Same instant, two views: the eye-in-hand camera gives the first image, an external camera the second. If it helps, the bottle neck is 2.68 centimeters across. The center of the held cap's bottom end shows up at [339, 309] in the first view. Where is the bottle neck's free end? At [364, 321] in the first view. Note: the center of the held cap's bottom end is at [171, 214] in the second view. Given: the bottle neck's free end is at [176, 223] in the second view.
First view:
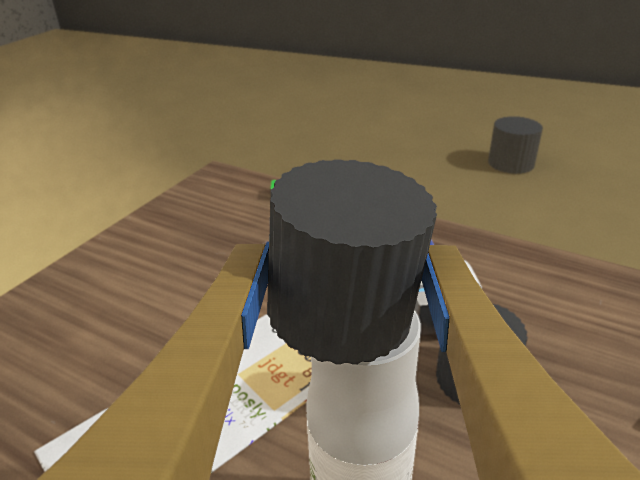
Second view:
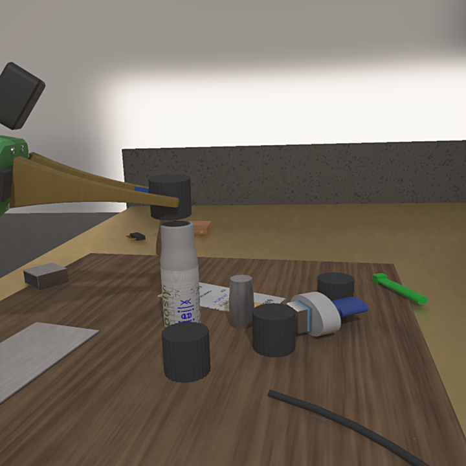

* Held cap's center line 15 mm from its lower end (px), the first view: [346, 257]
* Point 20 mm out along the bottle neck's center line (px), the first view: [366, 254]
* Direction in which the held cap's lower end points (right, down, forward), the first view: [-0.09, 0.82, 0.57]
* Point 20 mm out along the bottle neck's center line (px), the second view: [175, 199]
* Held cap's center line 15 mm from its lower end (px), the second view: [170, 196]
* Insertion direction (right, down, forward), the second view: [0.03, 0.97, 0.23]
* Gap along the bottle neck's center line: 7 mm
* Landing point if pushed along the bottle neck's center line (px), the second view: [171, 222]
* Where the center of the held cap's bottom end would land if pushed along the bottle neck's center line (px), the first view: [339, 331]
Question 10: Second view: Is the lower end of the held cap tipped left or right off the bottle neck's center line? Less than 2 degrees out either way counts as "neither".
neither
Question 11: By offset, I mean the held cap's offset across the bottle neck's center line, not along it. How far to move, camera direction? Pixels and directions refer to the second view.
6 mm toward the camera.
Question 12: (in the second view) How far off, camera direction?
6 mm too far from the camera.
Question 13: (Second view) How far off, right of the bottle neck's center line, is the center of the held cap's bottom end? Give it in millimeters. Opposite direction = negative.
-4
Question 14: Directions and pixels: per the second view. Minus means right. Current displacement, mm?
4 mm
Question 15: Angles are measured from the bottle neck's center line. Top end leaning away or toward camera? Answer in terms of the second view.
toward
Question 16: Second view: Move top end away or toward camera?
away
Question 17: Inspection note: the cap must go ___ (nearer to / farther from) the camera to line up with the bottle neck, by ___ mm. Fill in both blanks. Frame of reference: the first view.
Farther from, 3 mm
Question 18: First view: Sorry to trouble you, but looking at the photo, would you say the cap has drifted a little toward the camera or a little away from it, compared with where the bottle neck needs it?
toward
